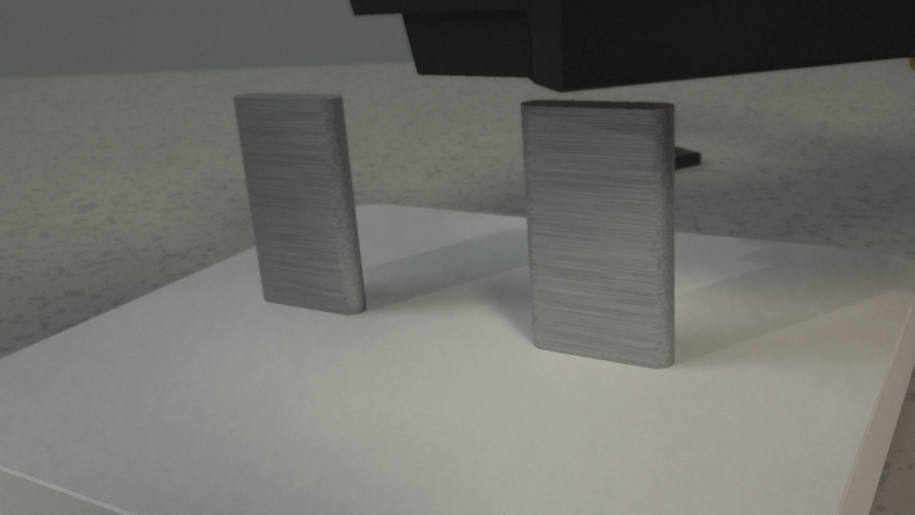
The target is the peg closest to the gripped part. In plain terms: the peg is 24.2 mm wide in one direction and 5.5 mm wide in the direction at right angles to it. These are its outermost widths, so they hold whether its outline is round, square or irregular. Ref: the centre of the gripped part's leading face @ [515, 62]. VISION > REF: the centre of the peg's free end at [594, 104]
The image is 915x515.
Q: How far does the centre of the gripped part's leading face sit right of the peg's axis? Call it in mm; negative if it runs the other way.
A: -11.2
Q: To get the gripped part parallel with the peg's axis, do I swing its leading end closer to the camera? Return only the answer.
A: yes
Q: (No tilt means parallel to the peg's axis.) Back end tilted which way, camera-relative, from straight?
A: Toward the camera.
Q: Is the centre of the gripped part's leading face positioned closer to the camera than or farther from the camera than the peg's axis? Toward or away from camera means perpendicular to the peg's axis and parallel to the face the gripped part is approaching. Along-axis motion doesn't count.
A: closer
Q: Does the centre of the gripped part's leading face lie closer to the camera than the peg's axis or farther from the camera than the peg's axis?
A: closer
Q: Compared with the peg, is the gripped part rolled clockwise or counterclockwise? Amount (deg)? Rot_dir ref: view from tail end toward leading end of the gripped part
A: 14.8 degrees clockwise
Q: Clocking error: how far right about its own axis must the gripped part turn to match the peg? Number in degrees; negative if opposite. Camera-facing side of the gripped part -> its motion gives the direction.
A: 14.8
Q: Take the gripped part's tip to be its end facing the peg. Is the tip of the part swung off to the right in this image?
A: Yes.
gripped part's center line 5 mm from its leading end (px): [508, 28]
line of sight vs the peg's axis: 79.9 degrees
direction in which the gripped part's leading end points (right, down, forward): [0.23, 0.88, 0.42]
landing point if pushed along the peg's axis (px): [518, 112]
